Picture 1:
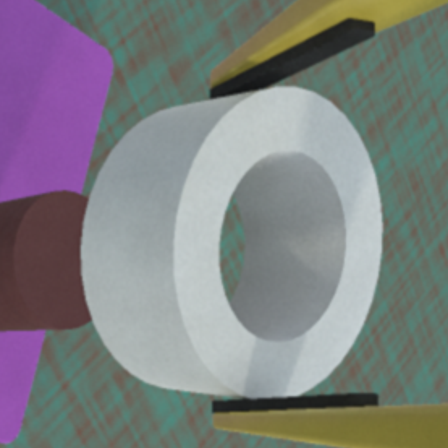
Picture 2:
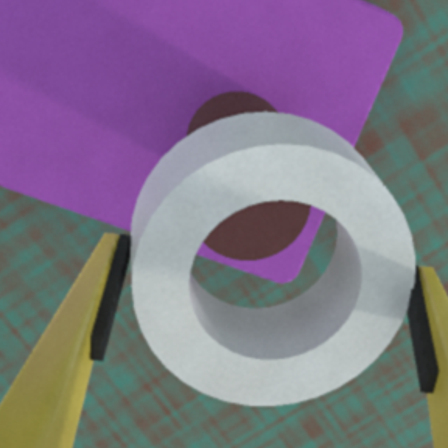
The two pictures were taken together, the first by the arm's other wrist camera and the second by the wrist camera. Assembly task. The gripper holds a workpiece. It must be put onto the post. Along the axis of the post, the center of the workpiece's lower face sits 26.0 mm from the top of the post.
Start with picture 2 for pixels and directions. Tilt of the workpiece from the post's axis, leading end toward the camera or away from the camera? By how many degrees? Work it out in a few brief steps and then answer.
Leading end at [260, 237]
10 mm back along its center line: [268, 260]
If it were straight, that would be at [264, 257]
The difference has a component of 3.4 px away from the camera
At about 5.7 px/mm, that's 3.4 / 5.7 = 0.6 mm
Its back end leans asin(0.6 / 10) = 3° that way, so its leading end points toward the camera
Final answer: Toward, 3°
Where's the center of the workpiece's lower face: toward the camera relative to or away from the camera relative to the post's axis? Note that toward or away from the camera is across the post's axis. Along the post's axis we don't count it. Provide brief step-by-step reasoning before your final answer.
Picture 2: leading end at [260, 237], post at [248, 201]
Picture 1: leading end at [186, 250], post at [66, 260]
Let g be the gap along the axis, d the offset away from picture 2's camera, and s the offset to the right in picture 2
s ≈ 0.8 mm
In picture 2 it looks 6.5 mm out along the axis: 0.3 g + 0.95 d - 0.01 s = 6.5
In picture 1 it looks 18.9 mm out along the axis: 0.68 g - 0.72 d + 0.09 s = 18.9
Solving: g = 26.2 mm, d = -1.4 mm
Final answer: Toward
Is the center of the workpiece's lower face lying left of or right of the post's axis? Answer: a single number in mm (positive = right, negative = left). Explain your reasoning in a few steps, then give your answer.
Leading end at [260, 237], post at [248, 201]
Gap along the axis ≈ 26.0 mm
Pushed straight on, it lands at [251, 194]
Its miss has a component of 3.8 px right
Scale that way ≈ 5.01 px/mm
Offset = 3.8 / 5.01 = 0.8 mm
Final answer: +0.8
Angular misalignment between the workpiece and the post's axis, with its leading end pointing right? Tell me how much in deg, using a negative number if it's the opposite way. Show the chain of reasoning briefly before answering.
Leading end at [260, 237]
10 mm back along its center line: [268, 260]
If it were straight, that would be at [264, 257]
The difference has a component of 3.3 px right
At about 6.09 px/mm, that's 3.3 / 6.09 = 0.5 mm
Its back end leans asin(0.5 / 10) = 3° that way, so its leading end points left
Final answer: -3
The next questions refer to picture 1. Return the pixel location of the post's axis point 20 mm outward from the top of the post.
[150, 250]
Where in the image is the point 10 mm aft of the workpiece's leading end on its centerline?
[236, 249]
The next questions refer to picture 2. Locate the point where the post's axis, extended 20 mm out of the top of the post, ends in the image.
[255, 234]
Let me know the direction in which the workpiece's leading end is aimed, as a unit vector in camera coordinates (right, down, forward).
[-0.15, -0.39, 0.91]
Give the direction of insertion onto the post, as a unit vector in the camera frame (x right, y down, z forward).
[-0.09, -0.35, 0.93]
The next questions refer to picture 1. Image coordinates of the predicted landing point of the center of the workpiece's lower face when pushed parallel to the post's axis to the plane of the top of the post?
[73, 262]
